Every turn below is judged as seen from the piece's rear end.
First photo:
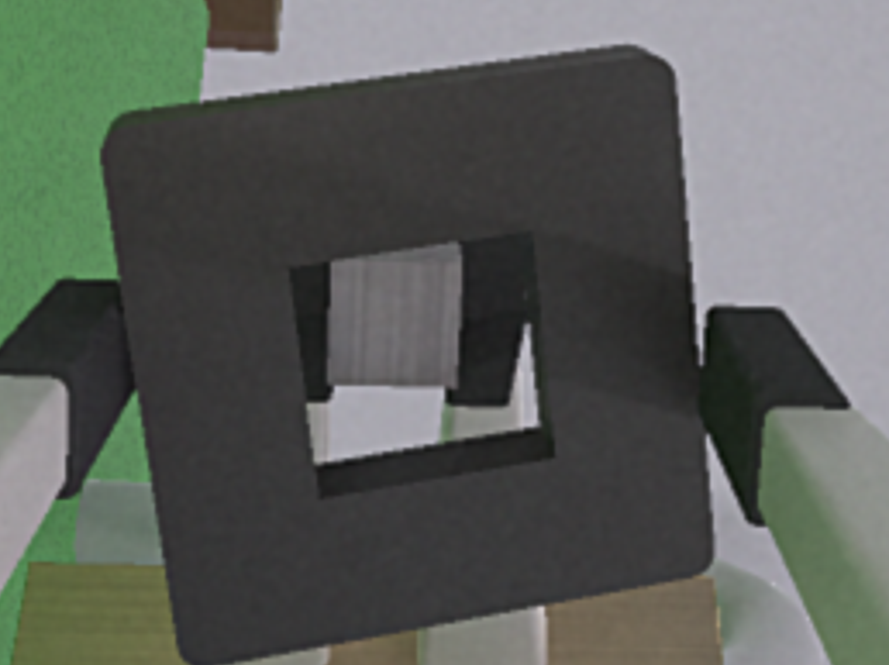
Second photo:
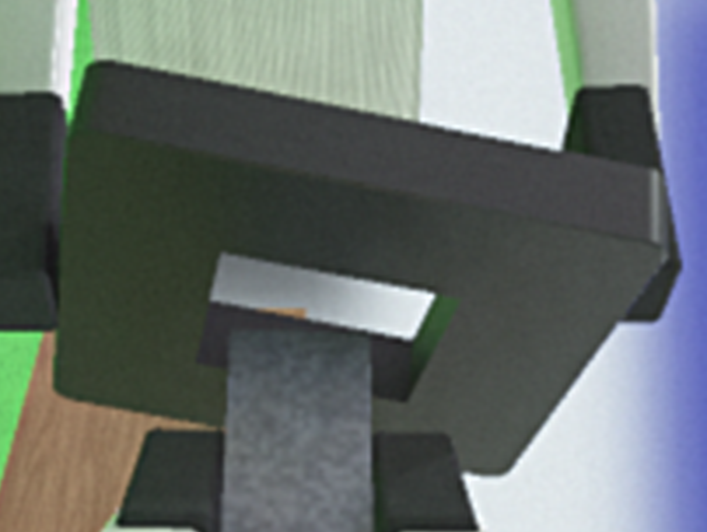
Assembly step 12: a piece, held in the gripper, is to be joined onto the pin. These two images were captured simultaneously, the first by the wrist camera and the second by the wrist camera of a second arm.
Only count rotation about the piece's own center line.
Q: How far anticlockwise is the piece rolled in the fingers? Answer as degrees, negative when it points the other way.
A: 9

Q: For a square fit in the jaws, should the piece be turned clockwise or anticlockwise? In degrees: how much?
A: Clockwise, 9°
